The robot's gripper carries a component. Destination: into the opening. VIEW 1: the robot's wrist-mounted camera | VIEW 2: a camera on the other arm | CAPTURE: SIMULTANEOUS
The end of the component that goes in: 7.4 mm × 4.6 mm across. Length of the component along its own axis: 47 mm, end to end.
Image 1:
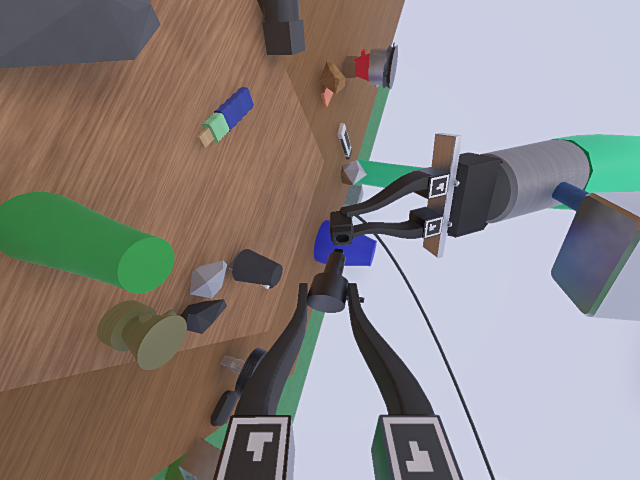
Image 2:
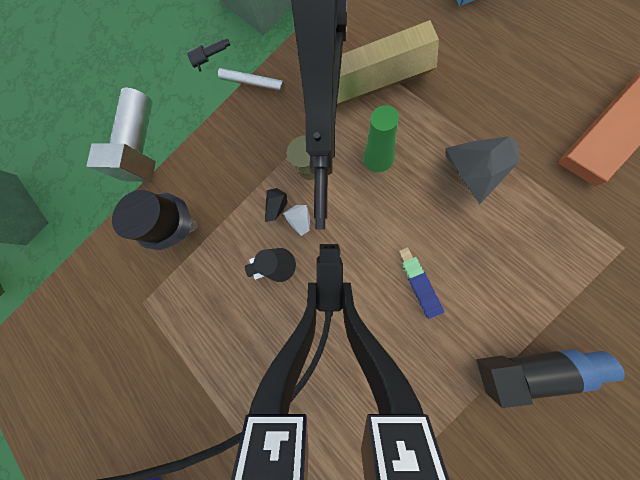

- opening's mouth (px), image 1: (342, 238)
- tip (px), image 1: (338, 251)
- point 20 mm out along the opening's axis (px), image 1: (343, 255)
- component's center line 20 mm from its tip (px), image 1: (333, 270)
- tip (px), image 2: (320, 229)
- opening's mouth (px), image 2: (329, 246)
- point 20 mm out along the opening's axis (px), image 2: (329, 207)
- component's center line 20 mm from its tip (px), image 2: (320, 190)
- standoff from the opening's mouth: 8.4 mm
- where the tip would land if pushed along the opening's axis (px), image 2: (320, 245)
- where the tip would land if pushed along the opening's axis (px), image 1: (338, 244)

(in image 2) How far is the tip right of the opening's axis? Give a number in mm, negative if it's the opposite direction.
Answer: -4.6

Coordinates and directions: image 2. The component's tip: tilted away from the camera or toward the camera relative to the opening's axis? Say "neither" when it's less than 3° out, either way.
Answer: toward

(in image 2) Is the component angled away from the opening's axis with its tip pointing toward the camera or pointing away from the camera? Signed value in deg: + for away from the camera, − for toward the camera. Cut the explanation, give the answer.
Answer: -9.3

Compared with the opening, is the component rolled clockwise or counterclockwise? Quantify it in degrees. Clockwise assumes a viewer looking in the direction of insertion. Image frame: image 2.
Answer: clockwise, 6.5°

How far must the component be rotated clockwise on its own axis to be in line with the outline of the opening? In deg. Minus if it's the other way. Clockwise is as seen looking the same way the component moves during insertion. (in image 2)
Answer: -6.5

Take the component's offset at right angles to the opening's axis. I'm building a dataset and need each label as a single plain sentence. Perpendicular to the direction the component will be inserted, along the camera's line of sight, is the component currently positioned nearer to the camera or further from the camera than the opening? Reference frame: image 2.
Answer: It is positioned further from the camera.

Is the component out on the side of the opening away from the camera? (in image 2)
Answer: Yes

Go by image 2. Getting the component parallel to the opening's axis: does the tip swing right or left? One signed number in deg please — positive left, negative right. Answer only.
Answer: -0.6

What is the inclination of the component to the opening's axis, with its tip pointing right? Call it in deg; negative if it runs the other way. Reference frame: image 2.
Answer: -0.6

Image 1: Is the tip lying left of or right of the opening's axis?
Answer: left

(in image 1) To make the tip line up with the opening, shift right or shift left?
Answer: right
